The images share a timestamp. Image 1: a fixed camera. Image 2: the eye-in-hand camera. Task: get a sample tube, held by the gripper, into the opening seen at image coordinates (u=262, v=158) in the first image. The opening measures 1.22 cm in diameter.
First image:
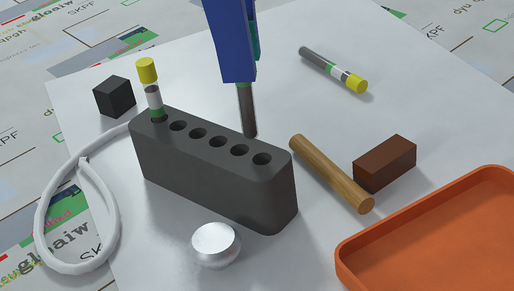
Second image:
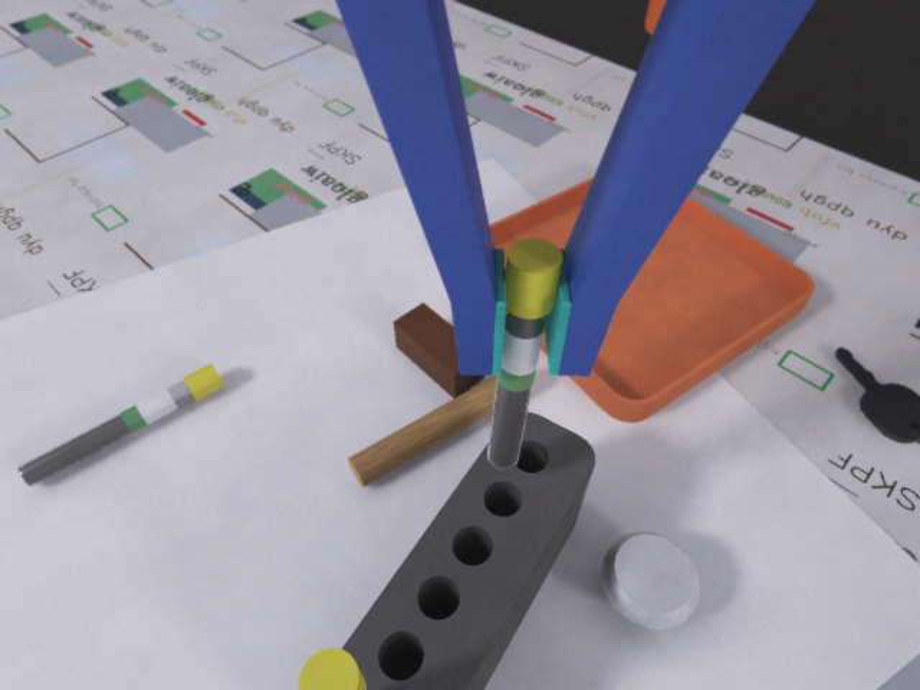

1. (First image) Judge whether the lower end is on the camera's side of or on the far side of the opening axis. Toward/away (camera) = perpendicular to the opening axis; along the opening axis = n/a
far side

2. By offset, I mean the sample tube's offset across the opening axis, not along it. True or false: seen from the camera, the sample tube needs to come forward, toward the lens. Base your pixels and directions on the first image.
True

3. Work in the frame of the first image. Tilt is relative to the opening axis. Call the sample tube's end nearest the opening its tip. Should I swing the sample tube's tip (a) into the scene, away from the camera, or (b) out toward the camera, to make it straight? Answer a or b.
b

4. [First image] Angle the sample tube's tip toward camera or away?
toward

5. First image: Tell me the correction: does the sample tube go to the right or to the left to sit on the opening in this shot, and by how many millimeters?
To the right, 5 millimeters

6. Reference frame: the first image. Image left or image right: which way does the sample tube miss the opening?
Image left

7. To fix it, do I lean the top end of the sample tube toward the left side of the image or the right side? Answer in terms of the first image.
Left side

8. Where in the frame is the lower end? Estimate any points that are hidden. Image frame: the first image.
(250, 135)

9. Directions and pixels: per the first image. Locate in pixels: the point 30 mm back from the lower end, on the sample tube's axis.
(245, 96)

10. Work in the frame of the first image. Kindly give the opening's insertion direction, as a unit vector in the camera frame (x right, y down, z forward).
[0.13, 0.78, 0.61]

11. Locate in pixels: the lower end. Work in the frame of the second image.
(502, 458)

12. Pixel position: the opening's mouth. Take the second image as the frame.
(530, 456)

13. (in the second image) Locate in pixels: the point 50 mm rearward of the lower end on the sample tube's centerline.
(519, 351)

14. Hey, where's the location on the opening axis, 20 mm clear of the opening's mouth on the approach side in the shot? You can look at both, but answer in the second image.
(535, 423)

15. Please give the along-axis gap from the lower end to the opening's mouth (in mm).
10 mm

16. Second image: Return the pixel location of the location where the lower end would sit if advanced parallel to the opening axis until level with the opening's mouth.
(501, 474)

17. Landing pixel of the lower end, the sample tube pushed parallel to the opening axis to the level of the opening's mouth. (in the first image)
(253, 149)

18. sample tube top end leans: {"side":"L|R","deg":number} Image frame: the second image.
{"side":"R","deg":2}

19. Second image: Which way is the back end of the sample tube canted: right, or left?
It's canted right.
